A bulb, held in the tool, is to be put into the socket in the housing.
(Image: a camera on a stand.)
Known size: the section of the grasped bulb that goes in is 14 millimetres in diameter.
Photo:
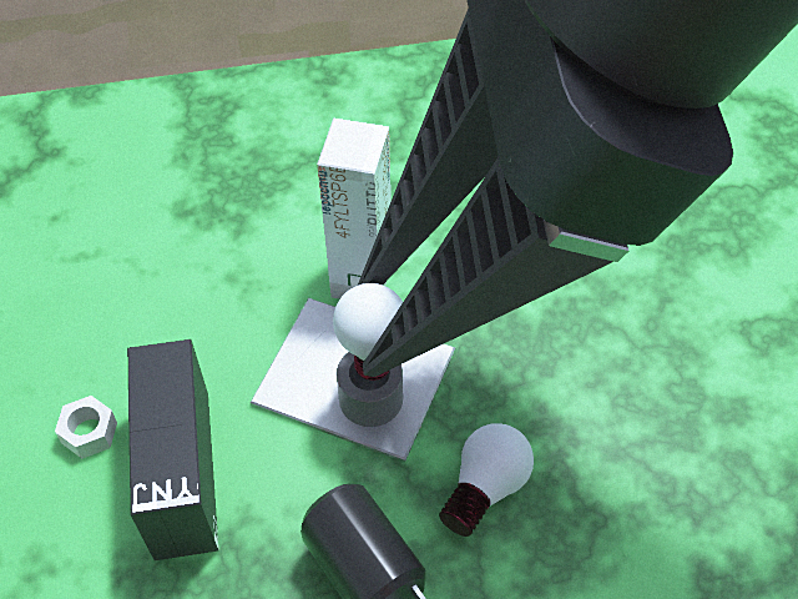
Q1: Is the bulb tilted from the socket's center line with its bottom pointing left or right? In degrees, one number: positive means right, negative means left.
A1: 0
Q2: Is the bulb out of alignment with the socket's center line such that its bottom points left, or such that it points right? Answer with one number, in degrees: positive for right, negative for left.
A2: 0
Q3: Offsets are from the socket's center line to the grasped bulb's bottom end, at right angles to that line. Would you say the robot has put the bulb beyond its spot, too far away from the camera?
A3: Yes
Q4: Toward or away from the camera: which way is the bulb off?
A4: Away from the camera
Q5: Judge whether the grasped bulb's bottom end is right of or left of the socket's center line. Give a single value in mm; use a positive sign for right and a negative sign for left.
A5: 1.6
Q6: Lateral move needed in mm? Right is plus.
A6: -1.6 mm
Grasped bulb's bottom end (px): x=373, y=365
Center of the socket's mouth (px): x=369, y=372
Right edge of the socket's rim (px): x=389, y=371
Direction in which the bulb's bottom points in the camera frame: [0.01, 0.58, 0.82]
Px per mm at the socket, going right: 2.7
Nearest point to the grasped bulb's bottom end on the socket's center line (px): x=369, y=367
